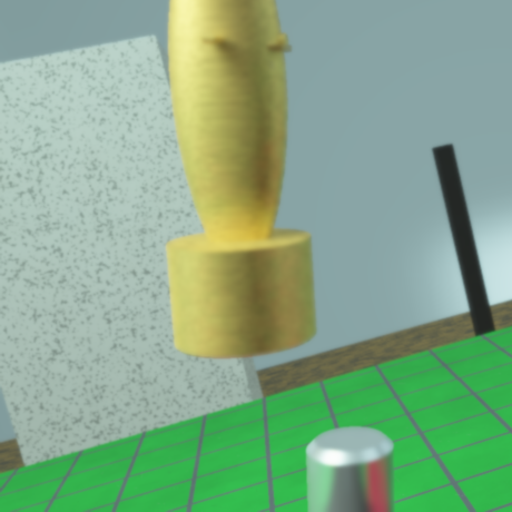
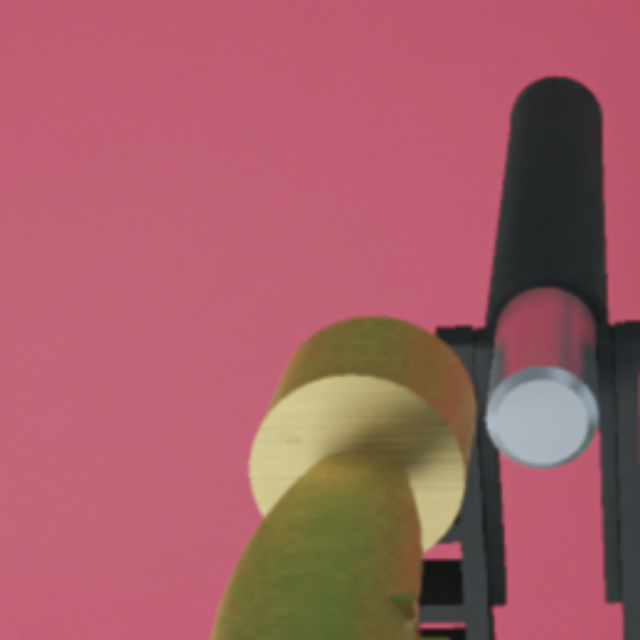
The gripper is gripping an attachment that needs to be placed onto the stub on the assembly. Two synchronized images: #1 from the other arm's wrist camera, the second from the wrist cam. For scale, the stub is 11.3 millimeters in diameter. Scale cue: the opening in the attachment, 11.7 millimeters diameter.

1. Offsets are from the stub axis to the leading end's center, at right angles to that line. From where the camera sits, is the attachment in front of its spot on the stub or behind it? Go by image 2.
in front
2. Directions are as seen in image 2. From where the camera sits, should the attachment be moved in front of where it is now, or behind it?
behind
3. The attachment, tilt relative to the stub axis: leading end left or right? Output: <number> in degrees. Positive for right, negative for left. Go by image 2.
1
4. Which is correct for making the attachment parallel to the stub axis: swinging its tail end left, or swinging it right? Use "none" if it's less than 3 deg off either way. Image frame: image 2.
none
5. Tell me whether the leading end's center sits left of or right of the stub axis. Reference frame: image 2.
left
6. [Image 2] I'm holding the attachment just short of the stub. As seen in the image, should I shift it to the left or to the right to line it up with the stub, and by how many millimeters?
To the right, 16.1 mm
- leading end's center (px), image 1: x=247, y=338
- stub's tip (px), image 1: x=350, y=439
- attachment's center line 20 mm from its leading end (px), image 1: x=236, y=194
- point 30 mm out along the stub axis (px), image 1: x=344, y=212
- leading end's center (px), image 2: x=376, y=407
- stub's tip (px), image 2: x=542, y=422
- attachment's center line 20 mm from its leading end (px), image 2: x=347, y=507
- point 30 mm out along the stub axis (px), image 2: x=535, y=567
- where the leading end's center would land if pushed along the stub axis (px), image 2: x=388, y=359
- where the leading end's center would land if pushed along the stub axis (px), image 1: x=250, y=420
